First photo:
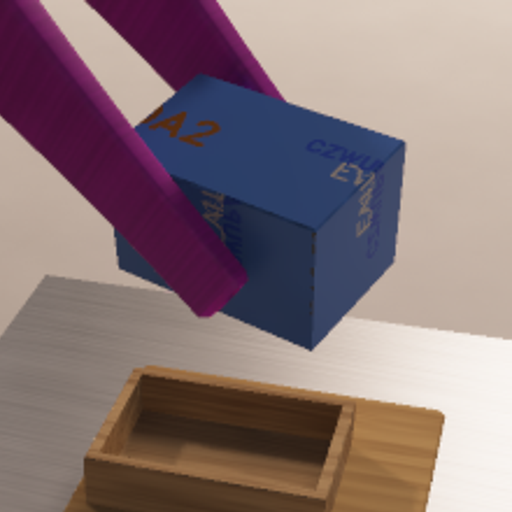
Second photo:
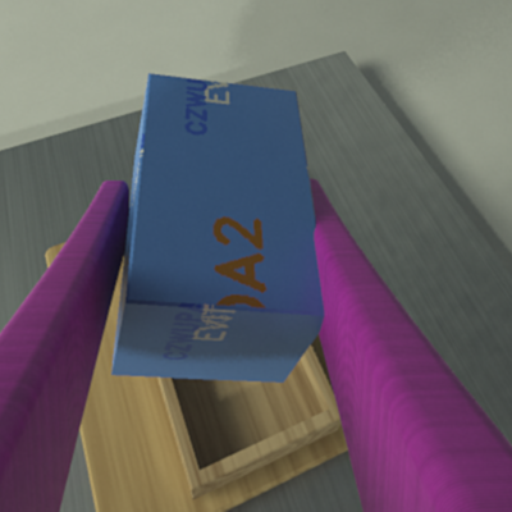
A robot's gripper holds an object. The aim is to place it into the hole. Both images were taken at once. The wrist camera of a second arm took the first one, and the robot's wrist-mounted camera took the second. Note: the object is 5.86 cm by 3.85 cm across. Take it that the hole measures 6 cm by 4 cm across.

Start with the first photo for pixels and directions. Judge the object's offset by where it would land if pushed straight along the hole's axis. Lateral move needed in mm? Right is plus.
-6.4 mm

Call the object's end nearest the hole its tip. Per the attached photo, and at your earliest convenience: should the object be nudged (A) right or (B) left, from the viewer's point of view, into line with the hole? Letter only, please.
B

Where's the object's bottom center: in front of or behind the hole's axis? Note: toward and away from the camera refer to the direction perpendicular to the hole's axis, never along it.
Behind

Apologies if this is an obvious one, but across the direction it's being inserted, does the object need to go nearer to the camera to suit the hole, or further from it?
nearer

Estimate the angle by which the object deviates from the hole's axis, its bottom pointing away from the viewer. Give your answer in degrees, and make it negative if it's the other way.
10

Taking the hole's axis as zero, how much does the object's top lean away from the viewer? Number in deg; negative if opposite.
-10

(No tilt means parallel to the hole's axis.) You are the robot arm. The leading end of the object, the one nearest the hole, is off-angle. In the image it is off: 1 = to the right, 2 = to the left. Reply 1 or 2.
1

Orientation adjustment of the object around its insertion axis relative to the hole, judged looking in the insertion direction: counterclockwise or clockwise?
counterclockwise

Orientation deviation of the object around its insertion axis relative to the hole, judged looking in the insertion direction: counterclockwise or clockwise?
clockwise

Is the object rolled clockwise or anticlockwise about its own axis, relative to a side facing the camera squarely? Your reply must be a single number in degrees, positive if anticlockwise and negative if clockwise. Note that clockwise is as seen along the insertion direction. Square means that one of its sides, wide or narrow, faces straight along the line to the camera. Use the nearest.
-35
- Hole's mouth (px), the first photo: (223, 428)
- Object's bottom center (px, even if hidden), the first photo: (254, 267)
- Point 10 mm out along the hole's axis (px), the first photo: (224, 399)
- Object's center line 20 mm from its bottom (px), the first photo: (253, 201)
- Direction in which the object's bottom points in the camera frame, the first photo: [0.09, 0.61, 0.79]
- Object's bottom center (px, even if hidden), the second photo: (199, 257)
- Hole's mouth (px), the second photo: (226, 334)
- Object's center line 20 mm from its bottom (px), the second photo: (214, 214)
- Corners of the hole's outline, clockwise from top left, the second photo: (138, 270), (247, 229), (329, 408), (199, 470)
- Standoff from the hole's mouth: 47.4 mm
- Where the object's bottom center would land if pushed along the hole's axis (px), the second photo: (202, 325)
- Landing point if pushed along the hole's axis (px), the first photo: (247, 418)

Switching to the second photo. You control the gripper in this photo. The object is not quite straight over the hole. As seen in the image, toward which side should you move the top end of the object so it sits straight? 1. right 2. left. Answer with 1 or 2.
2

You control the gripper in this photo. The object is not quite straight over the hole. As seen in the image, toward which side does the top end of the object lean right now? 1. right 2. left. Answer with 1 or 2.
1
